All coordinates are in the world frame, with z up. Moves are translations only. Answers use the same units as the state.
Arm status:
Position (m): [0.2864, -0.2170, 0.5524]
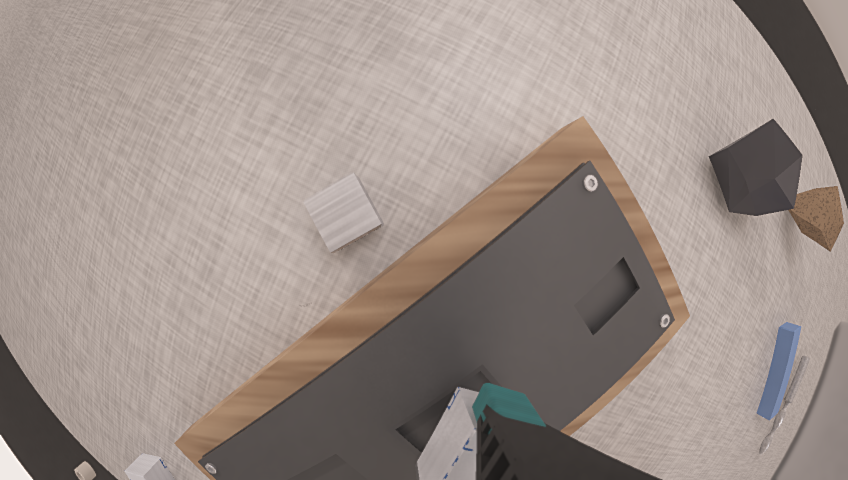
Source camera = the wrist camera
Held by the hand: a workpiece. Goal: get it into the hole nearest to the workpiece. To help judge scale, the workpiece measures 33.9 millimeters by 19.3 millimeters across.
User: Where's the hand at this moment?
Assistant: [0.2864, -0.2170, 0.5524]

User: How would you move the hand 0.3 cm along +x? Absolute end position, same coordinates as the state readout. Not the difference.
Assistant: [0.2894, -0.2170, 0.5524]
